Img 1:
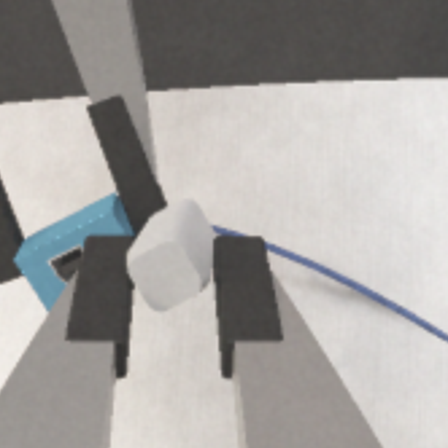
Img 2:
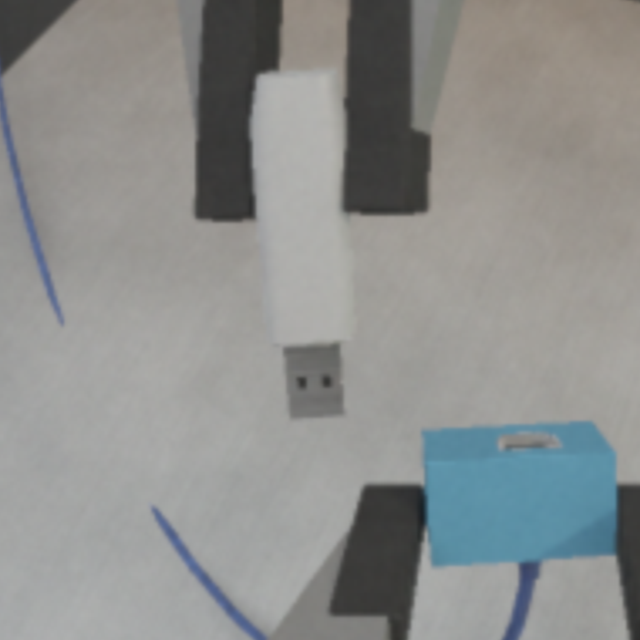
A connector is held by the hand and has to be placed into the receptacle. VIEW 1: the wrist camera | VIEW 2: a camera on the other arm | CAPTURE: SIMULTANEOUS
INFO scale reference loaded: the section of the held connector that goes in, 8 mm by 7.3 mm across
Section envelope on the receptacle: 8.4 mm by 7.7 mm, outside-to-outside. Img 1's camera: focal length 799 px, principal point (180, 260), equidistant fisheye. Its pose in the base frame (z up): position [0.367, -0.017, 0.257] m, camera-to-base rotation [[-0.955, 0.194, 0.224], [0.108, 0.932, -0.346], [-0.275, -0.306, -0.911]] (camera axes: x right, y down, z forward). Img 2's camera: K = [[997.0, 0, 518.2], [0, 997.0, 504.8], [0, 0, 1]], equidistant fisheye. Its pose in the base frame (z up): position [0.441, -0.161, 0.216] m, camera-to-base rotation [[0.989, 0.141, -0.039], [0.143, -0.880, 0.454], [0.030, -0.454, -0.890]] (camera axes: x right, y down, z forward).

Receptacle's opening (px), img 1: (72, 267)
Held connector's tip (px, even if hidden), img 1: (186, 222)
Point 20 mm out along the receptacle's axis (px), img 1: (61, 302)
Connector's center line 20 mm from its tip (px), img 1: (179, 241)
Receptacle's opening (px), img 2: (527, 441)
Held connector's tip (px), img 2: (317, 408)
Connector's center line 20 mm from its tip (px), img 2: (307, 277)
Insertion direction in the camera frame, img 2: [0.02, 0.94, 0.34]
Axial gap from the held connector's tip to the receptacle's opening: 6.7 mm
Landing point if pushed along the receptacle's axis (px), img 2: (320, 452)
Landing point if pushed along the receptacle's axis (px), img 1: (186, 212)

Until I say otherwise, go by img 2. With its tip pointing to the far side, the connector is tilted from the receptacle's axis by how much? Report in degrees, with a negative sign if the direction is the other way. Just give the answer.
10

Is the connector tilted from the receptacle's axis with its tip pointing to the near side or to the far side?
Far side
